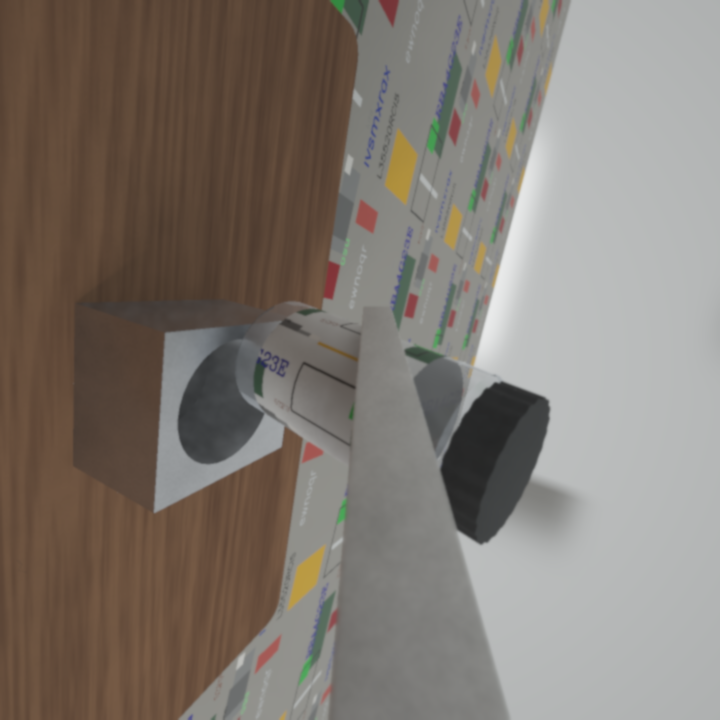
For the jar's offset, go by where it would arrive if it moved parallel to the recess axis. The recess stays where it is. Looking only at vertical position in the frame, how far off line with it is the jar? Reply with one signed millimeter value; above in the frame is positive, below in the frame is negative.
+23.5 mm
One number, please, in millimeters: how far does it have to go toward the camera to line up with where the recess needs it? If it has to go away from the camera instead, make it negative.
+8.9 mm
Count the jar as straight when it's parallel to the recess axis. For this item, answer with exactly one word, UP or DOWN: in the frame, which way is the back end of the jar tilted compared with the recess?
DOWN
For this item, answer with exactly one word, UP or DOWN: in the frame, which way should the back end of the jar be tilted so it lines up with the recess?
UP
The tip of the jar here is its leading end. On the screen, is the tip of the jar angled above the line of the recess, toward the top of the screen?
Yes
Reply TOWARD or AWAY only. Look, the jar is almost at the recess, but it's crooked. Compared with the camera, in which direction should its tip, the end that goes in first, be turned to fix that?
TOWARD
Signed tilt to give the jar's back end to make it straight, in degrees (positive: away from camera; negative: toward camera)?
+11.0°
